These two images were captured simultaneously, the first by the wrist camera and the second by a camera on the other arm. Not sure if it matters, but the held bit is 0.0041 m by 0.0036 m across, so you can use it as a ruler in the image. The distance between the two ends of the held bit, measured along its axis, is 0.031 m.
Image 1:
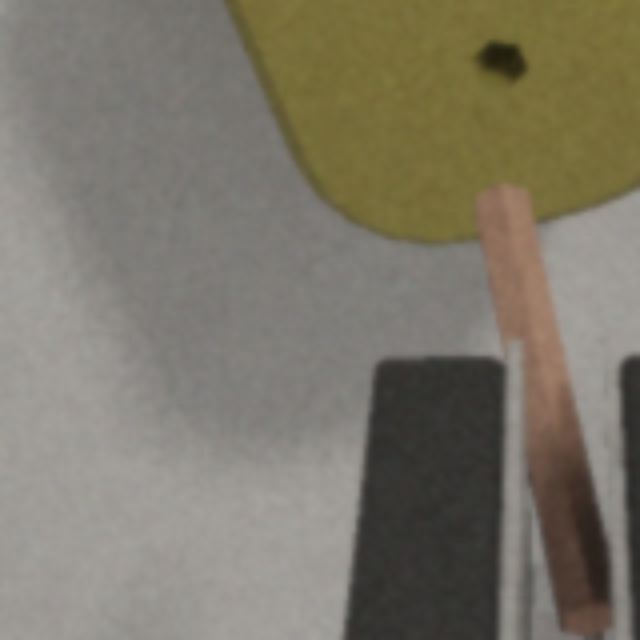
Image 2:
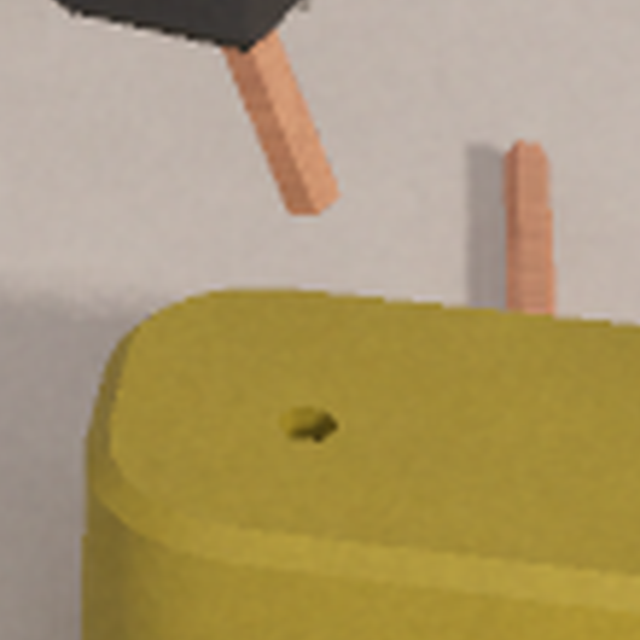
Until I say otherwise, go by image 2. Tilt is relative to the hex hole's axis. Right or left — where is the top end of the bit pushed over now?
It is pushed over to the left.

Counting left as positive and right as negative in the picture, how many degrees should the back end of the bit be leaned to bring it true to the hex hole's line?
-21°

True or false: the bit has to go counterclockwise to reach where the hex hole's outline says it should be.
True.

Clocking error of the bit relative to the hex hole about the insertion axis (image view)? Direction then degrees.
CW 16 deg

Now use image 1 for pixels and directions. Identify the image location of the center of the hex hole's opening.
[500, 64]

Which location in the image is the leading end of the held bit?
[500, 200]

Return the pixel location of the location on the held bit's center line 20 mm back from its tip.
[556, 457]

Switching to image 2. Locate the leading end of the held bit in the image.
[313, 200]

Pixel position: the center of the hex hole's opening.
[307, 423]

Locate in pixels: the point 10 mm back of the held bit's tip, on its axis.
[264, 78]

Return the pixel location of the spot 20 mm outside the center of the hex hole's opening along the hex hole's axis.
[323, 175]

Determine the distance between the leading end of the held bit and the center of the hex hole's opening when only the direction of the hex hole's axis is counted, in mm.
18.2

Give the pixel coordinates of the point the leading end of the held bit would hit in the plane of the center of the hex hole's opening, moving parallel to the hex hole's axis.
[299, 425]

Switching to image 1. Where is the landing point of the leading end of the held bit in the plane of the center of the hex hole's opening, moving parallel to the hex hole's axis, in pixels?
[506, 69]
